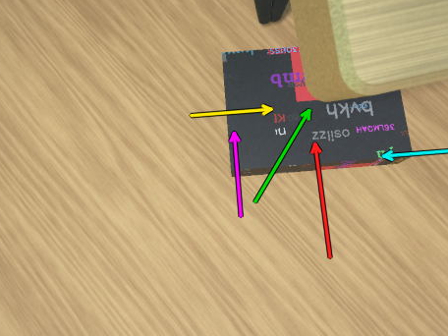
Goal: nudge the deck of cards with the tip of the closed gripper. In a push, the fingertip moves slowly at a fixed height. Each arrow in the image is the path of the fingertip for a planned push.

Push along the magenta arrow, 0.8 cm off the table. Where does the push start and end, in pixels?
From (240, 216) to (234, 133)

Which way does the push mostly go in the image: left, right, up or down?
up

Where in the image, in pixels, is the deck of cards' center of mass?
(310, 108)

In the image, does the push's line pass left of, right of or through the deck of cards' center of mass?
Left of it

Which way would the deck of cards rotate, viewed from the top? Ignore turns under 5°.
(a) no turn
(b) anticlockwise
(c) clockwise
c
